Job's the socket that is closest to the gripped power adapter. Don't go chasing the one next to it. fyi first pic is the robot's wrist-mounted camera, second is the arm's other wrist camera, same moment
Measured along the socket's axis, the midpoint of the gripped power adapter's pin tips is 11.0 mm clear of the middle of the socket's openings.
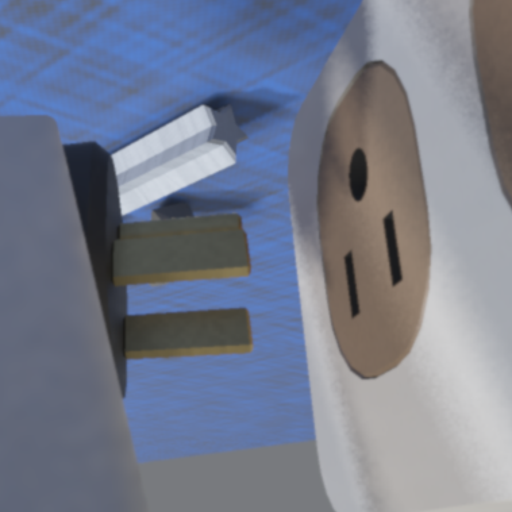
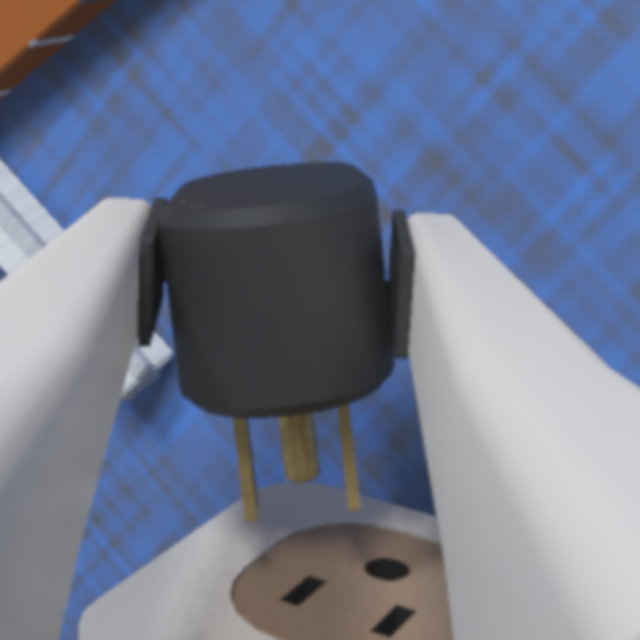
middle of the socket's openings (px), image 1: (364,223)
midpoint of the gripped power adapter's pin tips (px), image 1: (246,262)
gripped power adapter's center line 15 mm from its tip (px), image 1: (121,272)
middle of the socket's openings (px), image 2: (366,588)
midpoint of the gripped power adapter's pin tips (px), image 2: (303,493)
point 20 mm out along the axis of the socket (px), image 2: (376,442)
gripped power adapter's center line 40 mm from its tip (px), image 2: (267,184)
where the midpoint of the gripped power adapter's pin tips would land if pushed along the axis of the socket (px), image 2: (298,571)
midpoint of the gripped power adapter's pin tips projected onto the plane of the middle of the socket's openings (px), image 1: (339,260)
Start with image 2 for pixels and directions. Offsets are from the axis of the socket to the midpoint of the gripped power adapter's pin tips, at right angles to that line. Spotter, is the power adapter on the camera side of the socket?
No
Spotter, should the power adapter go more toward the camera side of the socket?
Yes
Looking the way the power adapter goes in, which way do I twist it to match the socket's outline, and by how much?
Clockwise, 29.7°
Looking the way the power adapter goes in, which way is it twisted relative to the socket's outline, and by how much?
Counterclockwise, 29.7°
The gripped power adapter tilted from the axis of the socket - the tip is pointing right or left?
right
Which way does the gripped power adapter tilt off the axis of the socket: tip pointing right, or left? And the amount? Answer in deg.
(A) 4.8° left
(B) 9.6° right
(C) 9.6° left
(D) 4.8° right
B
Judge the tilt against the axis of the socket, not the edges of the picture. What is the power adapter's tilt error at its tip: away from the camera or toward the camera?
The tip is off by 5.2° toward the camera.
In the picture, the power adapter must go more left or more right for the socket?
More right
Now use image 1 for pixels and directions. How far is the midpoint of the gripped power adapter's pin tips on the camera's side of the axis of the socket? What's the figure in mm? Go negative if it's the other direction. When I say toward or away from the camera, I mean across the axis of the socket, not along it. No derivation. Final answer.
-8.4
